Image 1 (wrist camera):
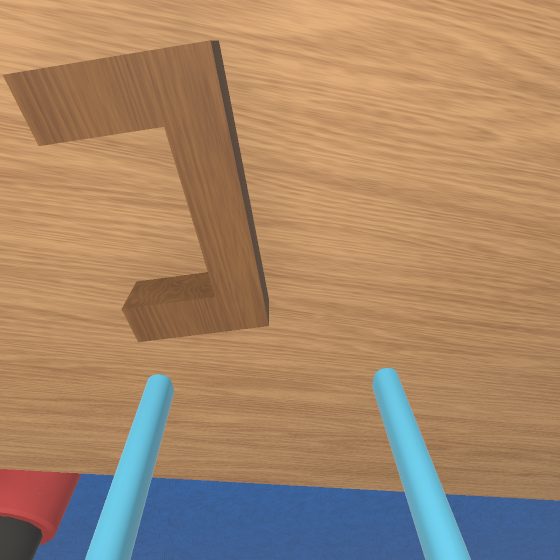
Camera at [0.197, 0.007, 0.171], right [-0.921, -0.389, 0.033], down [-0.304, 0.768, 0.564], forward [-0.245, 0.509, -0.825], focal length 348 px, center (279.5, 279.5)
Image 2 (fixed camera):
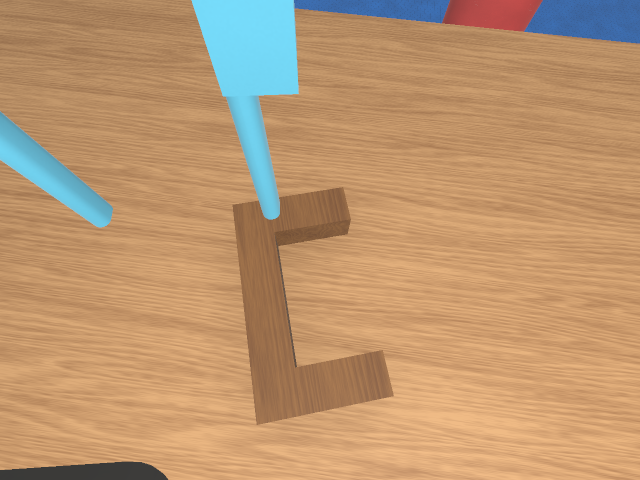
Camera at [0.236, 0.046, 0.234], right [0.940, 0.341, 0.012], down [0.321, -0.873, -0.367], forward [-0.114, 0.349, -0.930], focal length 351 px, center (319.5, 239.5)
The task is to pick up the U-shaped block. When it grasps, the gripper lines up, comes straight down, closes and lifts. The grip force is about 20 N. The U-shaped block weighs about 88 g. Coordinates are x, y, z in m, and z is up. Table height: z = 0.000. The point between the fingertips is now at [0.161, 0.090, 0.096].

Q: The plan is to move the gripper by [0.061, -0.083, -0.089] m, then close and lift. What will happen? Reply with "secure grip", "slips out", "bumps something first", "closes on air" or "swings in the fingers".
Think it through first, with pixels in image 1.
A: Open fingertips: [114, 10] and [288, 10]
Their height above the table: 0.008 m
Way in: clear.
Between the pads: nothing. They close 0.003 m to the side of it.
Answer: closes on air
